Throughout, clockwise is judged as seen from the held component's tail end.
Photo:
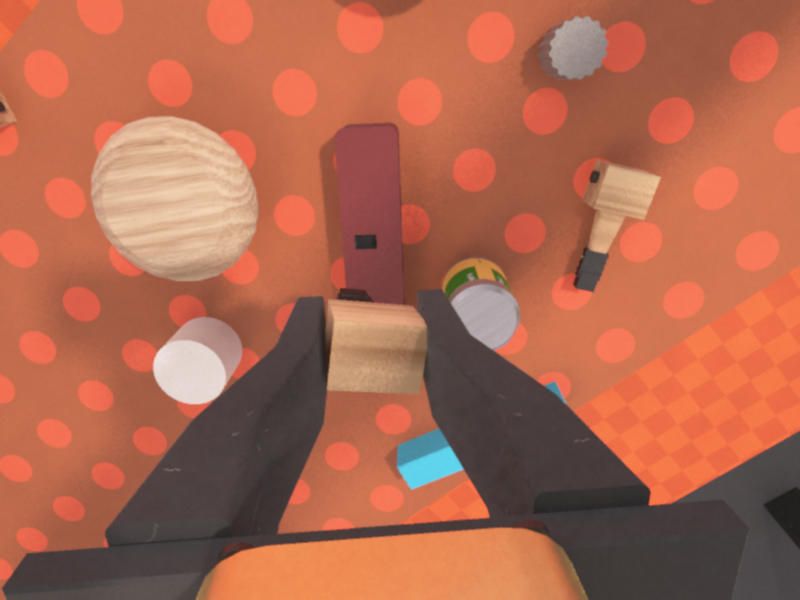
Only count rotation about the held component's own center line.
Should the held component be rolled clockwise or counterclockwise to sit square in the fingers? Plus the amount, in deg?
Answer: 10° counterclockwise
